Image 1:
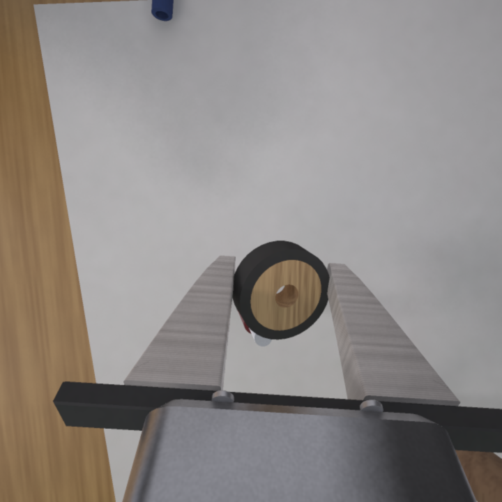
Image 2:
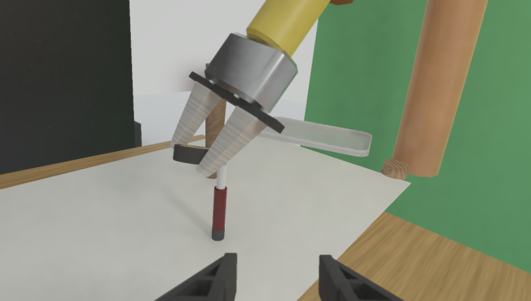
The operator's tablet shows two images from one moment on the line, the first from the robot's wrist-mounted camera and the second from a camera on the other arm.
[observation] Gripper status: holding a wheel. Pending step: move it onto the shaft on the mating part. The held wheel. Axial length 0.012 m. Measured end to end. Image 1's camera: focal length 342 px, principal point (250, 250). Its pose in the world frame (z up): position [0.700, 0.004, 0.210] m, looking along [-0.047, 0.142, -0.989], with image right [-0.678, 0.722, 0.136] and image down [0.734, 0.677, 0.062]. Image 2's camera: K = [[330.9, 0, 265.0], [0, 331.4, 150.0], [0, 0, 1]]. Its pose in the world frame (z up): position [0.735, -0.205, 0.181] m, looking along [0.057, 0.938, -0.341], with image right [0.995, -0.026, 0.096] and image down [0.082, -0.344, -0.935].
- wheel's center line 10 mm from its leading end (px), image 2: (197, 149)
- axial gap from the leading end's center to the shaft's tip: 5.4 mm
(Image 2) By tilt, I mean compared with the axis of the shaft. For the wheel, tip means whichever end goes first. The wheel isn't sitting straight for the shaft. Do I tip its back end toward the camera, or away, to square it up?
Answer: Toward
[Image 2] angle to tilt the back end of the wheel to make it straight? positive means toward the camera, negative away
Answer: +17°
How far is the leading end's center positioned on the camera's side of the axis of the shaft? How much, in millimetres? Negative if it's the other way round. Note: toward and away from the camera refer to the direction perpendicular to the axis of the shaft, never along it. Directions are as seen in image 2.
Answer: 11.0
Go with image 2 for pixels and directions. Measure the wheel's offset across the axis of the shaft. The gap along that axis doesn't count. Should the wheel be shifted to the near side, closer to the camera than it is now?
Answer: No
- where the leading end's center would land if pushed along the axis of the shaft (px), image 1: (272, 281)
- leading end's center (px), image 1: (274, 283)
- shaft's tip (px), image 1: (263, 337)
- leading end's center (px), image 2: (195, 162)
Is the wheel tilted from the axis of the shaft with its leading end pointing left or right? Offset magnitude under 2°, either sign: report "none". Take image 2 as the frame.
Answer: left
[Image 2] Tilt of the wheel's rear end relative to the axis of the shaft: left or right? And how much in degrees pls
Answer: right, 5°
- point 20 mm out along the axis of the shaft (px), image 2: (223, 141)
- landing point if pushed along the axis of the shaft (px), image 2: (195, 168)
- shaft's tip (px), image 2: (222, 163)
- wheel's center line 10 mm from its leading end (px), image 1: (284, 294)
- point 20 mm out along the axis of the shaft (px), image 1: (273, 355)
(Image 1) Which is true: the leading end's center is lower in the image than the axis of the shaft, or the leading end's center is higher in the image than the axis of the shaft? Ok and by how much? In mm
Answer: higher, 23.4 mm
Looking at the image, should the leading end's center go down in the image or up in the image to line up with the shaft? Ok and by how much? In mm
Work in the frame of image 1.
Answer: down, 23.4 mm
